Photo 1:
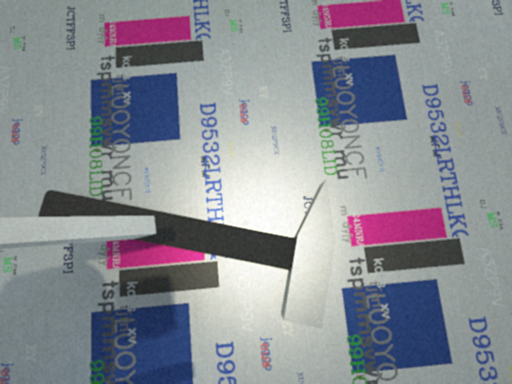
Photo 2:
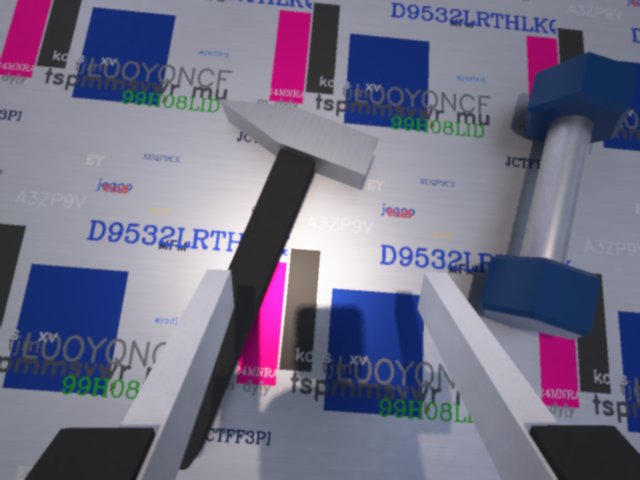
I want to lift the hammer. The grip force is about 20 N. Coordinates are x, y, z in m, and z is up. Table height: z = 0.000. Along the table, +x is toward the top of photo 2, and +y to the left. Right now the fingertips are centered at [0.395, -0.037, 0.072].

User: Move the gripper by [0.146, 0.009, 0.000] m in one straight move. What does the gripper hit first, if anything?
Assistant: Nothing

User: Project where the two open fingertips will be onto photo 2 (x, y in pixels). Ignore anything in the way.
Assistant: [228, 5] and [388, 12]

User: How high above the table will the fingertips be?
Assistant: 0.072 m

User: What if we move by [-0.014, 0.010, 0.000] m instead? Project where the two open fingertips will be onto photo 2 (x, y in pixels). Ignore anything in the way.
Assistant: [207, 319] and [398, 321]

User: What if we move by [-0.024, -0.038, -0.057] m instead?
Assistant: [315, 332] and [453, 333]

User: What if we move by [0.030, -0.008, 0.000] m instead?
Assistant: [254, 222] and [434, 226]

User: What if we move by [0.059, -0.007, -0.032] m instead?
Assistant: [261, 186] and [407, 189]

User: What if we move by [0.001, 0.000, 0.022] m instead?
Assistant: [221, 283] and [438, 286]

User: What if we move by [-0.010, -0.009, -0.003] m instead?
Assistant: [253, 312] and [438, 313]

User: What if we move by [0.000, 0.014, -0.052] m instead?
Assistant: [226, 291] and [367, 293]
